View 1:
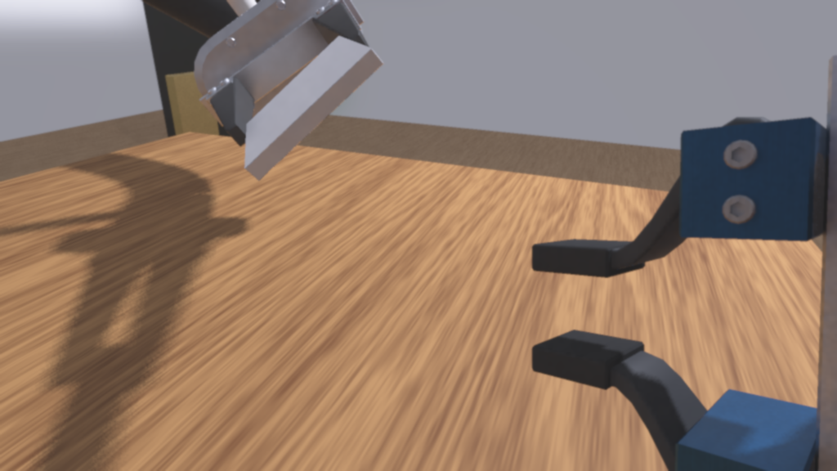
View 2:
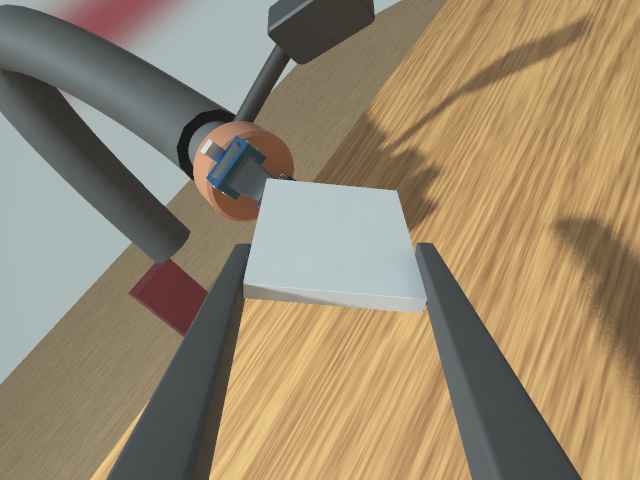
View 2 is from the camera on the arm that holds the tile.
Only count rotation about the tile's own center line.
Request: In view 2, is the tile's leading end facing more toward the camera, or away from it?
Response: away
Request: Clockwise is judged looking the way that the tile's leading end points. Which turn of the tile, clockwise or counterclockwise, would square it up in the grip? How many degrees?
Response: counterclockwise, 6.7°
